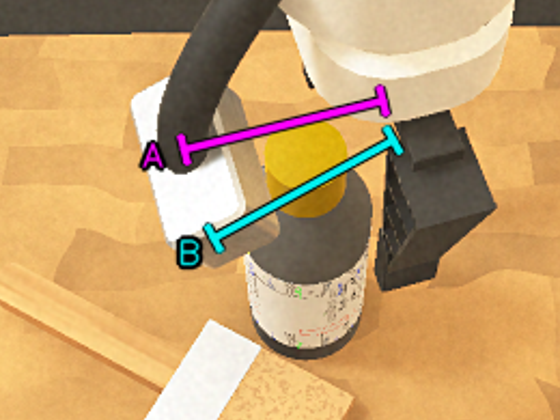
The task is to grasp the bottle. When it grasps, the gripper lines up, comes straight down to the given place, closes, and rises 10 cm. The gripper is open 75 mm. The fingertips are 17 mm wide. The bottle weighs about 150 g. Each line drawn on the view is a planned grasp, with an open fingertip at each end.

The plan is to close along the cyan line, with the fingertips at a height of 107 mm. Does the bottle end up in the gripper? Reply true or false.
true
